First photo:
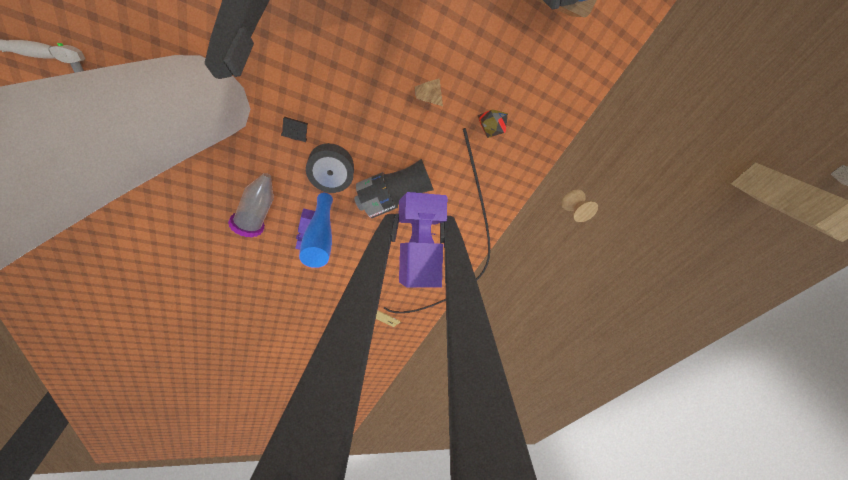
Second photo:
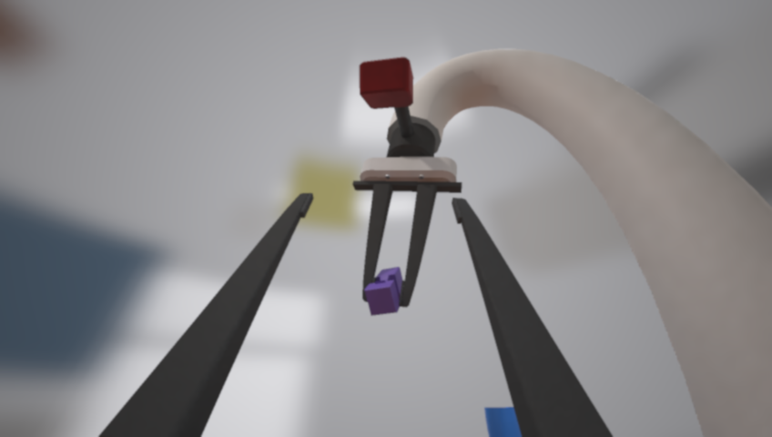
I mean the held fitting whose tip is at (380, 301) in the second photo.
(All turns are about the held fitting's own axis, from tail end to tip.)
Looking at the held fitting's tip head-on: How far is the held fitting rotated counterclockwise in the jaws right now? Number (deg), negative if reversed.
+15
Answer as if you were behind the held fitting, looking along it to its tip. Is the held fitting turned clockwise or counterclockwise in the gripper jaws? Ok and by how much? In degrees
clockwise, 15 degrees
